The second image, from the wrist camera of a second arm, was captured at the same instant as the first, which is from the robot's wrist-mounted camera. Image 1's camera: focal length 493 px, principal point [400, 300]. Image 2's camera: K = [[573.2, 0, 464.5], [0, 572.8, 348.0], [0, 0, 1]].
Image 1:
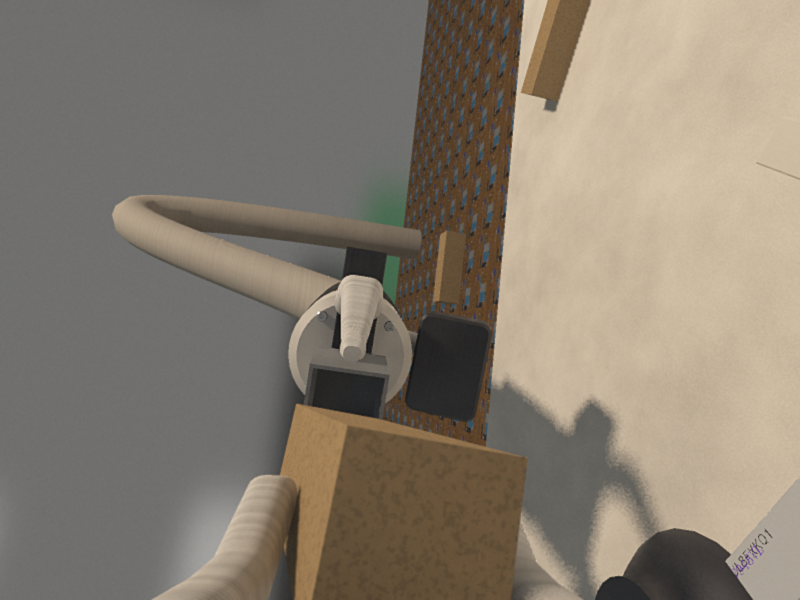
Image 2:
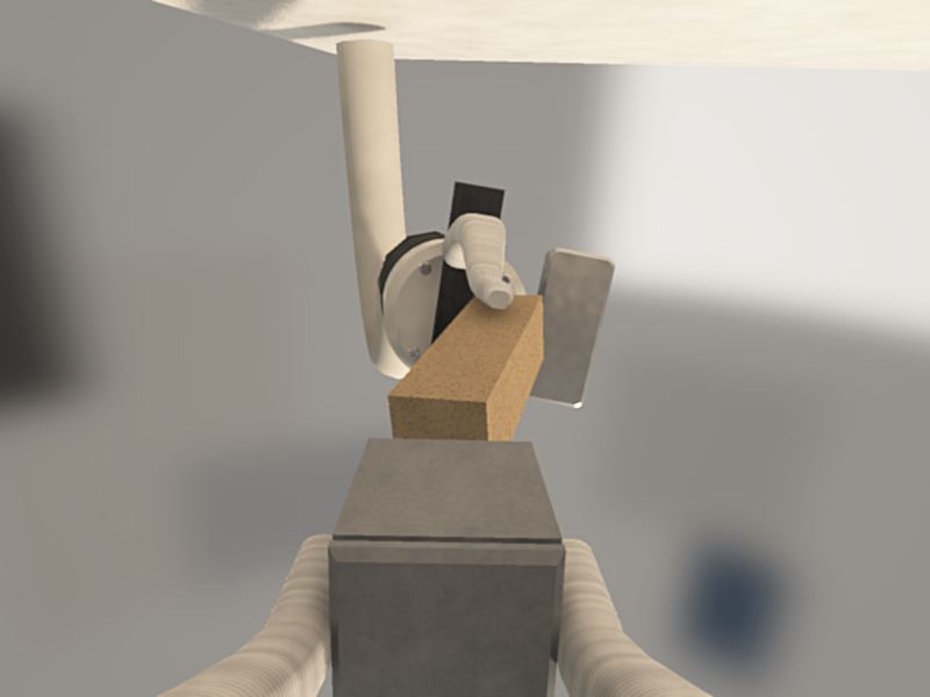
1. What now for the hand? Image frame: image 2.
Swing the grasped square peg's tail end 16° to the left and 10° away from the viewer, pivoting on its tip. Twist it 4° anticlockwise, as seen from its tail end. Shift the grasped square peg 2.1 mm to the right and 2.1 mm toward the viewer. Then slide it straight in.
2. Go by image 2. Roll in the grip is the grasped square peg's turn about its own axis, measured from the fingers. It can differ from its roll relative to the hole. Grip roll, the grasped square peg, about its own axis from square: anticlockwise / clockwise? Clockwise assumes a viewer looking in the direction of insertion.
clockwise
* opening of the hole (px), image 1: [343, 408]
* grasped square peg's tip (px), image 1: [329, 455]
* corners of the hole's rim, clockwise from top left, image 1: [313, 367], [385, 378], [374, 447], [302, 438]
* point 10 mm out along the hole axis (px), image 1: [342, 418]
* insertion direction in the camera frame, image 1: [-0.07, -0.09, 0.99]
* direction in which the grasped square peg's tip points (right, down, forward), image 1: [-0.27, 0.17, 0.95]
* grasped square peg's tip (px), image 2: [439, 443]
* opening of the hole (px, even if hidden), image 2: [448, 513]
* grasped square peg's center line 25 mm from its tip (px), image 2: [470, 392]
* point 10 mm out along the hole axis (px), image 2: [449, 483]
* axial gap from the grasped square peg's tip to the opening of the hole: 32.1 mm
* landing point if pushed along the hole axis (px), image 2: [434, 524]
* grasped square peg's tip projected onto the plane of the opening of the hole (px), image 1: [336, 414]
